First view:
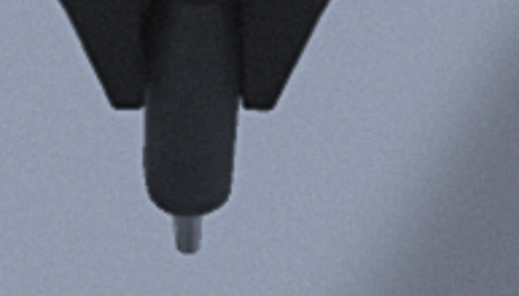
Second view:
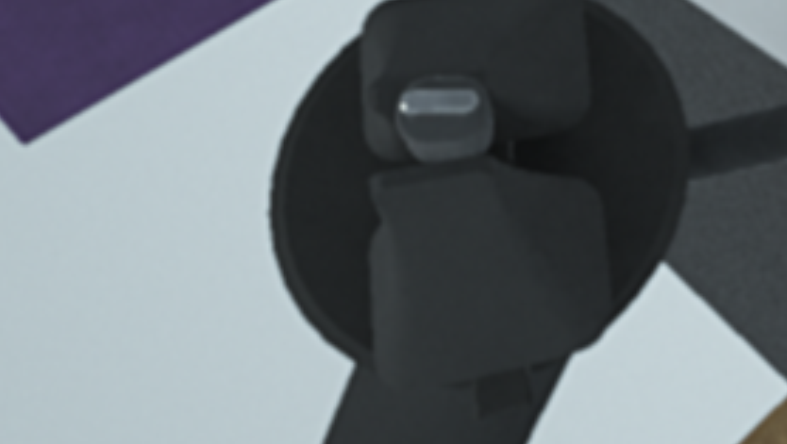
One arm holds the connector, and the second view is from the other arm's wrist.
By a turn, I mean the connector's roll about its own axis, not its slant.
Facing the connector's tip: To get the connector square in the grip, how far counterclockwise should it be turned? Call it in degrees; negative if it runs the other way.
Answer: 9

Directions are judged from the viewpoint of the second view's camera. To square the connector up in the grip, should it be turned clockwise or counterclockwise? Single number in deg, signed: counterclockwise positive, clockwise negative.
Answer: 9

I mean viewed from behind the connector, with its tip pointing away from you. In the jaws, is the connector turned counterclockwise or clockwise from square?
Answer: counterclockwise
